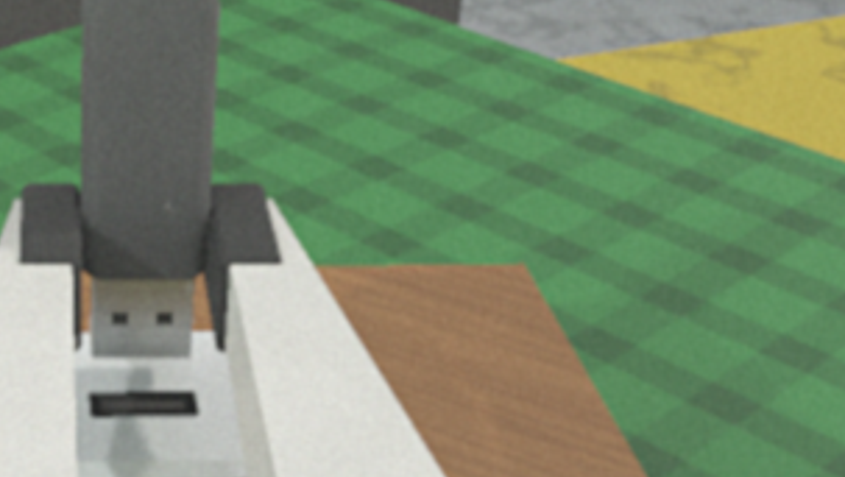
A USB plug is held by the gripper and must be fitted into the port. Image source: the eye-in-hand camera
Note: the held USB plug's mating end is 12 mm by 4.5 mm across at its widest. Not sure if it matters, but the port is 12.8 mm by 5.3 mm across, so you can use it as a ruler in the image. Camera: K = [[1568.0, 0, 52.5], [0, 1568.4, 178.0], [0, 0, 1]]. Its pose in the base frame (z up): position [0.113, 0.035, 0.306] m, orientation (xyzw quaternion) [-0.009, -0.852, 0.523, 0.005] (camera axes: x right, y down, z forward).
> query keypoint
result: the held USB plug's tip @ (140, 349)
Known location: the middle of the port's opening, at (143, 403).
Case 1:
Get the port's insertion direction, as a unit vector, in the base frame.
[0.00, 0.00, -1.00]

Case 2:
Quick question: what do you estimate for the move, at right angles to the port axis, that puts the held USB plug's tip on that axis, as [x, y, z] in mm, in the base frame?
[0.0, 6.6, 0.0]

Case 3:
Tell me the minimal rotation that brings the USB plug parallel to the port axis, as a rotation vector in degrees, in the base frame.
[0, 0, 0]

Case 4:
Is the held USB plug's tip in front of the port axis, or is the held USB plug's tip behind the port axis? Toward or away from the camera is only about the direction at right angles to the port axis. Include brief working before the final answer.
Lower end at (140, 349), port at (143, 403)
Gap along the axis ≈ 3.3 mm
Pushed straight in, it lands at (139, 372)
Its miss has a component of 31.4 px away from the viewer
Scale that way ≈ 4.81 px/mm
Offset = 31.4 / 4.81 = 6.5 mm
Final answer: behind

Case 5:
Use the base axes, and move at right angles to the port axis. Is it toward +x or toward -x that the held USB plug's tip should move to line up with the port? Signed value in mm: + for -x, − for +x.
0.0

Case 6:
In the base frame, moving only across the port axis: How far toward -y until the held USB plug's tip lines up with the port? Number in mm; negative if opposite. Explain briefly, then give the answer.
Move to the right ≈ 0.6 mm, along [-1.00, 0.09, 0.00]
Move away from the viewer ≈ -6.5 mm, along [-0.09, -1.00, 0.00]
y: 0.6 × 0.09 + -6.5 × -1.0 = 6.6 mm
Final answer: -6.6
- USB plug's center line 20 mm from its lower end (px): (144, 201)
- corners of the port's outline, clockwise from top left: (87, 391), (195, 390), (200, 416), (89, 418)
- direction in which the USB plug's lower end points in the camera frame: [0.00, 0.89, 0.45]
